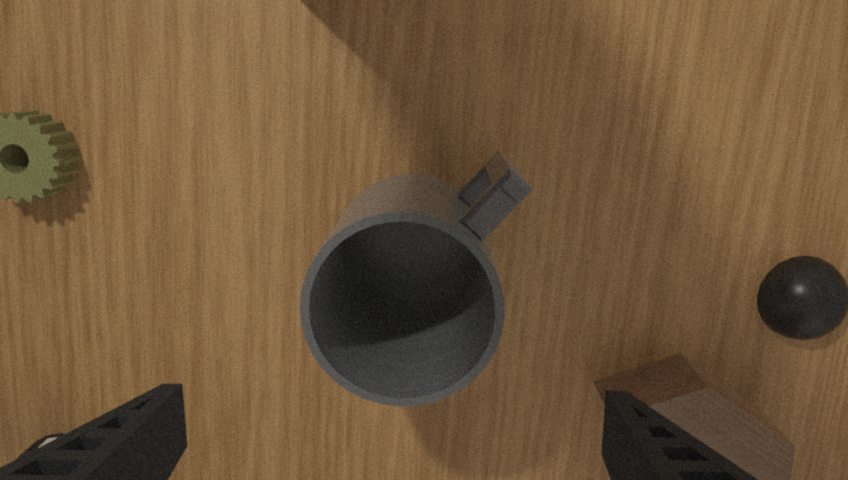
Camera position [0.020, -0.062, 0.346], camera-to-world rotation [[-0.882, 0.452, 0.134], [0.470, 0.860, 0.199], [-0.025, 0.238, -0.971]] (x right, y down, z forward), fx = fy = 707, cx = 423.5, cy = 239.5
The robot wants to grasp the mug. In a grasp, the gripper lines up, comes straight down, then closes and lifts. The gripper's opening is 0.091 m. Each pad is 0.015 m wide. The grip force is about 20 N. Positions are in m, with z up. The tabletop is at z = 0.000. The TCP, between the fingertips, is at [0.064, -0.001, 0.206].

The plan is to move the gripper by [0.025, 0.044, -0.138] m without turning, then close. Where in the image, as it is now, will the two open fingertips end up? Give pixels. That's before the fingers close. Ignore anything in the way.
[304, 367] and [519, 371]

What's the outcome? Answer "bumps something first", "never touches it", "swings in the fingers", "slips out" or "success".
slips out
